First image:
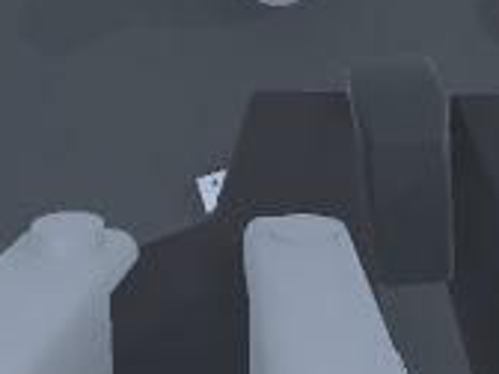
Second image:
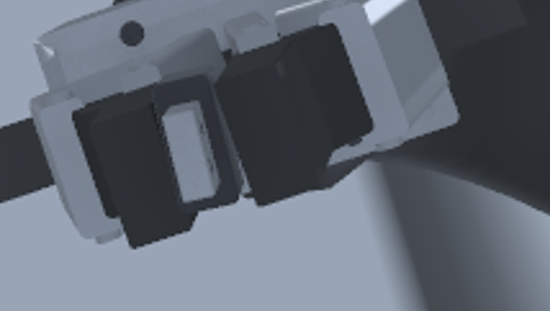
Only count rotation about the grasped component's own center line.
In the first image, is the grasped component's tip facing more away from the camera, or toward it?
Away
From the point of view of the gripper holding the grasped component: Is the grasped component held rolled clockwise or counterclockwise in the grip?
Counterclockwise
